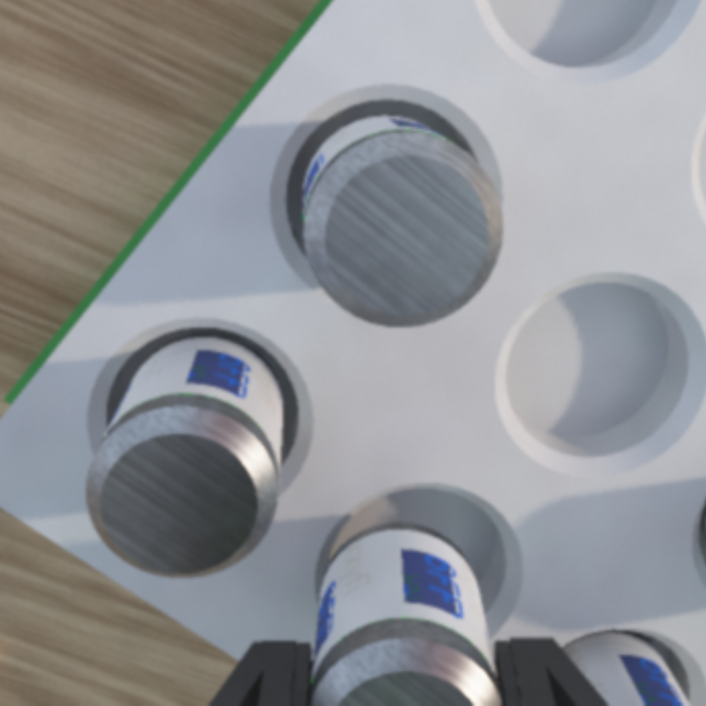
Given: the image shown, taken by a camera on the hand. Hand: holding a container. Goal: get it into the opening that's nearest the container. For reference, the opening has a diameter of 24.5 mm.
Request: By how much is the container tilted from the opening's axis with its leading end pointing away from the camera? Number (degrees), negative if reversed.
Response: 4
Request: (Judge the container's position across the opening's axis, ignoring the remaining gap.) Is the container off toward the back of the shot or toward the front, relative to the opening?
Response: Toward the front
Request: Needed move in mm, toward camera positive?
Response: -1 mm
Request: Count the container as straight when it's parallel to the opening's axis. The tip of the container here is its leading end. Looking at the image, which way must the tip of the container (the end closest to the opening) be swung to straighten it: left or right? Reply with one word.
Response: left
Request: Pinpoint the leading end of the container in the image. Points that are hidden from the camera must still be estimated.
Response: (398, 585)
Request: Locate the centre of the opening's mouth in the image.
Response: (419, 578)
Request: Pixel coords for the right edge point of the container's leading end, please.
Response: (459, 575)
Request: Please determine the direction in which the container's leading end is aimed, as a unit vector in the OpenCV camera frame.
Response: [0.03, -0.14, 0.99]
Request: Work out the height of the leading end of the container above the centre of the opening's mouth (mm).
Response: 2
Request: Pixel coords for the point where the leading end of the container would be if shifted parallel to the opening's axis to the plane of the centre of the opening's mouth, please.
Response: (397, 576)
